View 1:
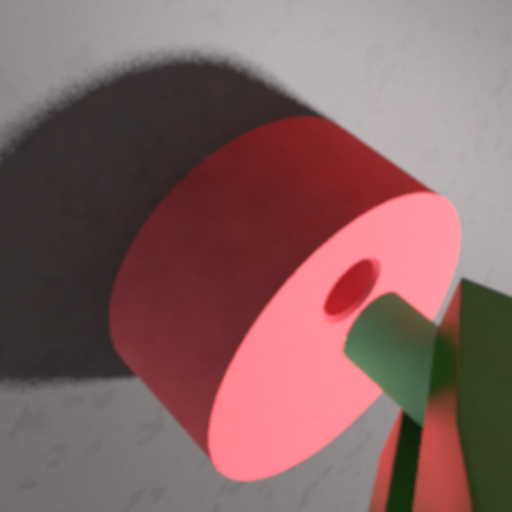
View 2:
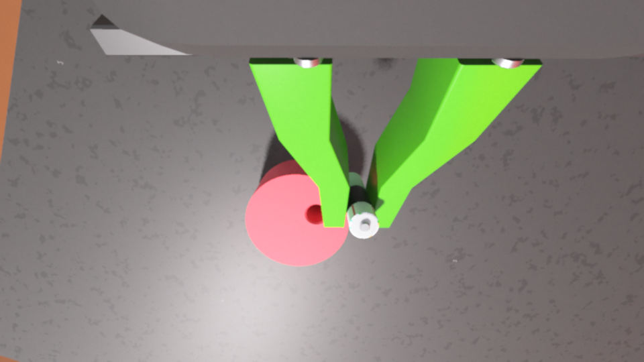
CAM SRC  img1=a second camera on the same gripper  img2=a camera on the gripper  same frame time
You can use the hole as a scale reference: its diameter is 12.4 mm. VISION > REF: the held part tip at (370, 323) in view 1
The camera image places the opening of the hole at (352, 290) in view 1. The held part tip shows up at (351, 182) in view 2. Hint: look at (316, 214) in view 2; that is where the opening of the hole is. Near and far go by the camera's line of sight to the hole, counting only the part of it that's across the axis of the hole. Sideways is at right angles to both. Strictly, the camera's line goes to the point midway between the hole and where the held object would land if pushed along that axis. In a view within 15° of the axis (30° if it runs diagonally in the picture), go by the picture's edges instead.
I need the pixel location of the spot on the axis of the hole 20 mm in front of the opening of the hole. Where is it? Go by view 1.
(430, 356)

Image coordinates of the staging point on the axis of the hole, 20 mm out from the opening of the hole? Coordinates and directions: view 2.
(315, 231)

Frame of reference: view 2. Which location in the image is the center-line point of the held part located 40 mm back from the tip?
(362, 220)

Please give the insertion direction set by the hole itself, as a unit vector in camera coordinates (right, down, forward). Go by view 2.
[0.00, -0.38, 0.93]

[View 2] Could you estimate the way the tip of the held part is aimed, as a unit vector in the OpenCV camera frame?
[-0.01, -0.37, 0.93]

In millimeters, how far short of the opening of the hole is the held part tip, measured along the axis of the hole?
23.0 mm

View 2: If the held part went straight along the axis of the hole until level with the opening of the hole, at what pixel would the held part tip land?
(347, 167)

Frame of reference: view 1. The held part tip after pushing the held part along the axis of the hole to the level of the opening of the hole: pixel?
(263, 231)

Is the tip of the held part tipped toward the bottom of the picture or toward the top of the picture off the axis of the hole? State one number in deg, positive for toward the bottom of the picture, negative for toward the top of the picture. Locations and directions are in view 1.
1

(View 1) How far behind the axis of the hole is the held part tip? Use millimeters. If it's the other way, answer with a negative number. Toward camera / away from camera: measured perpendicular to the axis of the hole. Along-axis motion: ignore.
-34.4

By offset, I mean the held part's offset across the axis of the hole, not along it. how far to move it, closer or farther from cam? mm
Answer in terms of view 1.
farther, 34.4 mm
